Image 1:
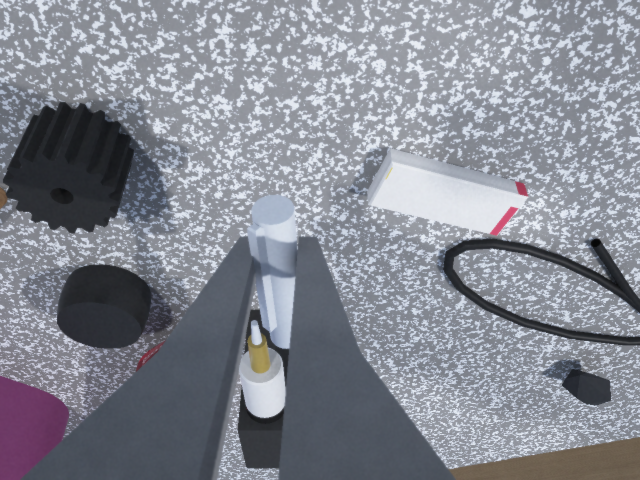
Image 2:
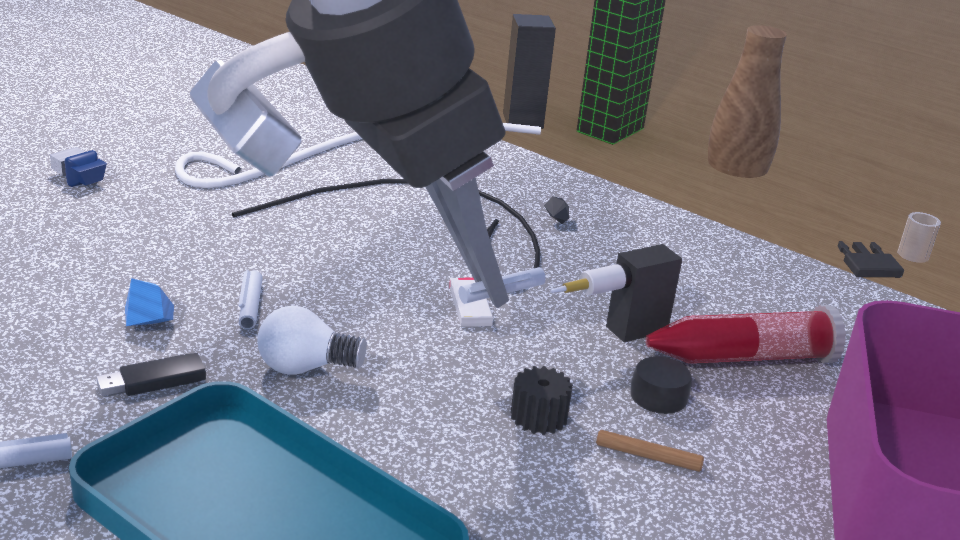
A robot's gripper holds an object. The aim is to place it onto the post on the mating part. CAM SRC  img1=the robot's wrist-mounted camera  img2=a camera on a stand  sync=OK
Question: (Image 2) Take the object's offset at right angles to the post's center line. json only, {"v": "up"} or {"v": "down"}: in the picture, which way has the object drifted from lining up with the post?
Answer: {"v": "up"}
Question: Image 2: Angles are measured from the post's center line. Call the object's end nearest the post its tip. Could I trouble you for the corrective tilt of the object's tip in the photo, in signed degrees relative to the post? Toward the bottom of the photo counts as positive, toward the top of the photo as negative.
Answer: +2°
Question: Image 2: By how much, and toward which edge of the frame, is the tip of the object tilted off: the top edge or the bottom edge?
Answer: 2° toward the top edge
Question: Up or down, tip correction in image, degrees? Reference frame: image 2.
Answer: Down 2°
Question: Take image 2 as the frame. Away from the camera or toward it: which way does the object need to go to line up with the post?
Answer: toward
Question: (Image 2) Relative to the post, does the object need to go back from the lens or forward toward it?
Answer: Forward toward the lens, 5 mm.
